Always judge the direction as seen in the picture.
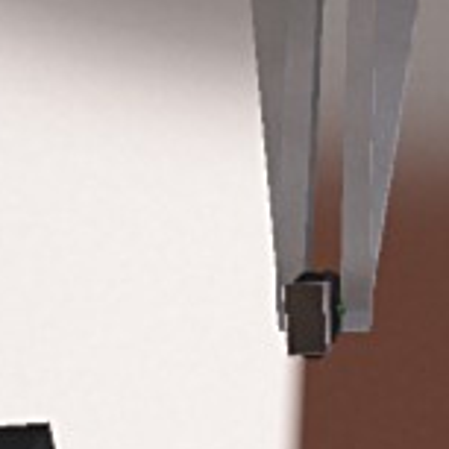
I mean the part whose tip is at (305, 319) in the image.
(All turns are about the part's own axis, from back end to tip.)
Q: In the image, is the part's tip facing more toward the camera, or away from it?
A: Toward
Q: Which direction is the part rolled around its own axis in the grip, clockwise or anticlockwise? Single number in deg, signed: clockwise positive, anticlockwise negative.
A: -2.3
